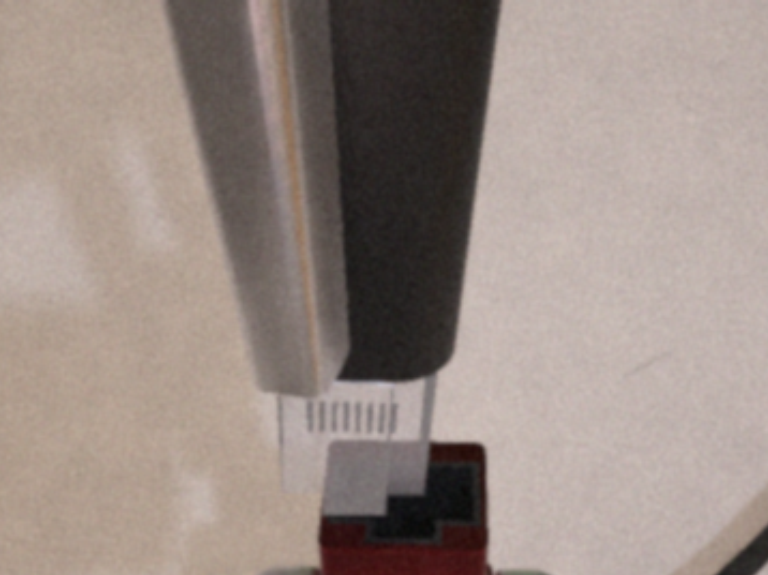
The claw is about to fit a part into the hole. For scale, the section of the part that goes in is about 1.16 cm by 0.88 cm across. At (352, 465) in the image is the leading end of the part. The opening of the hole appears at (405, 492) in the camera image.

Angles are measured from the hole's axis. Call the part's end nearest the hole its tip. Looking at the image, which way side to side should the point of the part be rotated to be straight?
Right
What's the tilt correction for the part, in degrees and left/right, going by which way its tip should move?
4° right
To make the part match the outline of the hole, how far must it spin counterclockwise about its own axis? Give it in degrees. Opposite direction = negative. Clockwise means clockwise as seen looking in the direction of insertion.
-4
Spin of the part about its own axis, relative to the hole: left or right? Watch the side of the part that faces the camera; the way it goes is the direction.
right
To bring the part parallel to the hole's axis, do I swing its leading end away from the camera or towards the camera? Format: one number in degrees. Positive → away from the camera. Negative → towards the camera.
-7
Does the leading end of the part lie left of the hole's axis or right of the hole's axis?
left
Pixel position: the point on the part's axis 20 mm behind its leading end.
(358, 270)
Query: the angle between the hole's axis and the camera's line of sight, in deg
47
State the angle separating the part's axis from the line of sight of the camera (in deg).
41
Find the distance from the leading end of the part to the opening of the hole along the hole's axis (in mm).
3
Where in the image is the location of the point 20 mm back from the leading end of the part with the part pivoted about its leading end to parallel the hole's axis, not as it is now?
(338, 248)
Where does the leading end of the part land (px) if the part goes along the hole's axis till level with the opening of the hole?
(354, 494)
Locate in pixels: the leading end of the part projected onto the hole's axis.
(405, 463)
